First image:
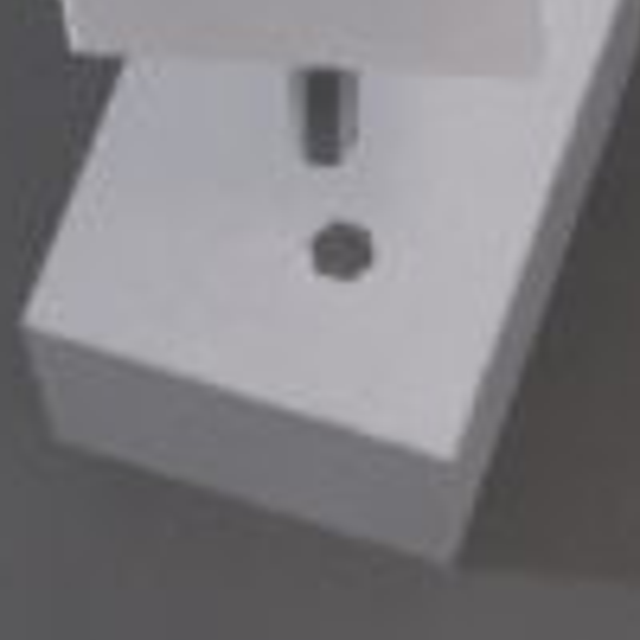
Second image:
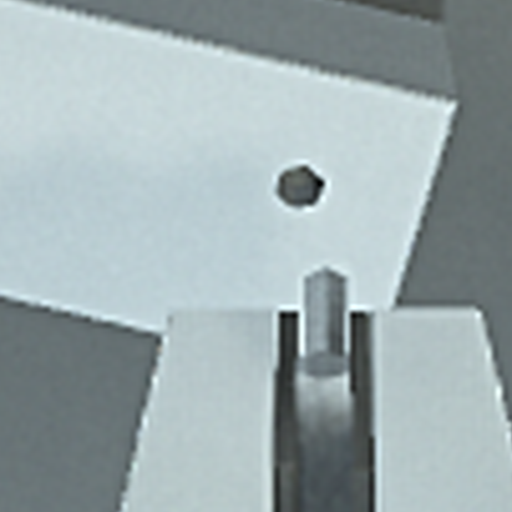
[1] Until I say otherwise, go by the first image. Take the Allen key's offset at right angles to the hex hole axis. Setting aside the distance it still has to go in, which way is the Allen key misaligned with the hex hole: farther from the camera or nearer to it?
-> Nearer
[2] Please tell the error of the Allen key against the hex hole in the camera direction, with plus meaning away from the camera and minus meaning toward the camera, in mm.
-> -1.9 mm
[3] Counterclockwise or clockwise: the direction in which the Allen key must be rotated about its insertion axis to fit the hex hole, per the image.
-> clockwise
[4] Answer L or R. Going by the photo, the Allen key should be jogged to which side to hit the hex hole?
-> R
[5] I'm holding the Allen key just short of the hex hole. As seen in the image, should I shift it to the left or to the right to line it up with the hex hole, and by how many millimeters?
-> To the right, 0.8 mm
